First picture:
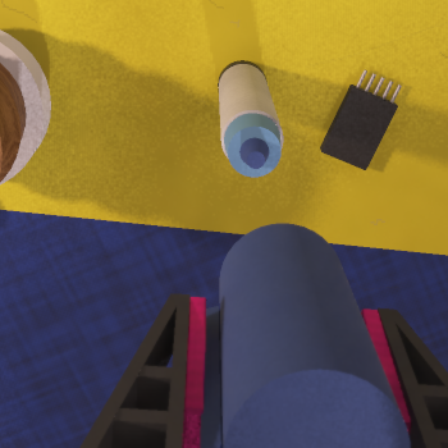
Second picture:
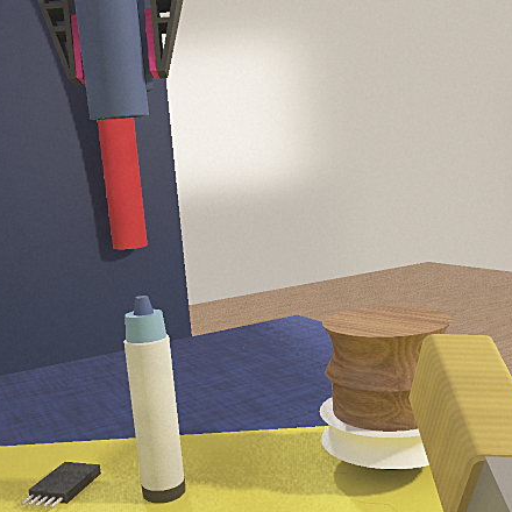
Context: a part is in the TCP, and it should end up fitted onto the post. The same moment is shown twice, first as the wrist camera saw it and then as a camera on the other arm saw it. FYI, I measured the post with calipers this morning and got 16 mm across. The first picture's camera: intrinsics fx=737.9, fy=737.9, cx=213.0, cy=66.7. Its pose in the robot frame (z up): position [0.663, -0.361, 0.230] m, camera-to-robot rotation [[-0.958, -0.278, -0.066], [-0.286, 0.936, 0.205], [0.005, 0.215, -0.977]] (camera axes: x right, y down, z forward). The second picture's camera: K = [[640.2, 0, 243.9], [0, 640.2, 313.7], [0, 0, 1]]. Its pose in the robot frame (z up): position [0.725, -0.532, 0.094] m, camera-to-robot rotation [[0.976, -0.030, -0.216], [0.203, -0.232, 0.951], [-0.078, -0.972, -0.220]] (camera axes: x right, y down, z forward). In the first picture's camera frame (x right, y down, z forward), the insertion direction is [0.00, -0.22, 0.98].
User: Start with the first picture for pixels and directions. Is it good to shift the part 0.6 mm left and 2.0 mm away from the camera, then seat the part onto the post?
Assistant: No. Swing the part's back end 3 deg away from the camera, pivoting on its leading end. Then make that move, and slide it straight on.
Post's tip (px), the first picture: (255, 160)
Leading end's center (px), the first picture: (281, 281)
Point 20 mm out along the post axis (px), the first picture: (261, 189)
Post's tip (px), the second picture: (141, 296)
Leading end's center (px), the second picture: (119, 117)
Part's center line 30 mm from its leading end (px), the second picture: (109, 28)
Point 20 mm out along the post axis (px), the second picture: (135, 245)
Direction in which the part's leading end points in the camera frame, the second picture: [0.07, 0.96, 0.27]
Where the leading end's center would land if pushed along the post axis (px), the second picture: (140, 297)
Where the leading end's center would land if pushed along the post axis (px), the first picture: (256, 152)
